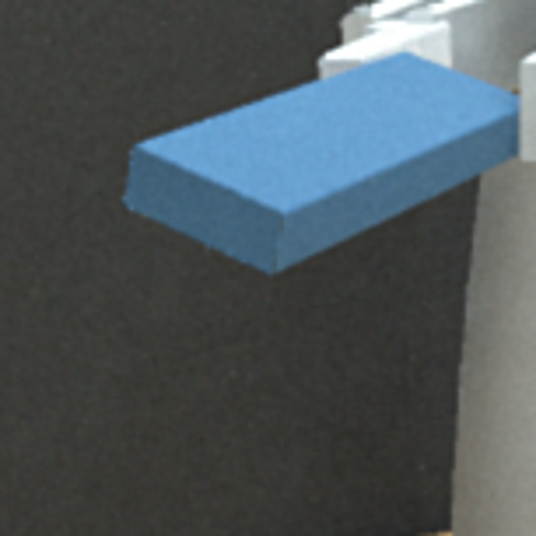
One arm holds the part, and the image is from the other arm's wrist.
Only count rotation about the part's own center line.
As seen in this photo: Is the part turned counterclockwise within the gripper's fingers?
no
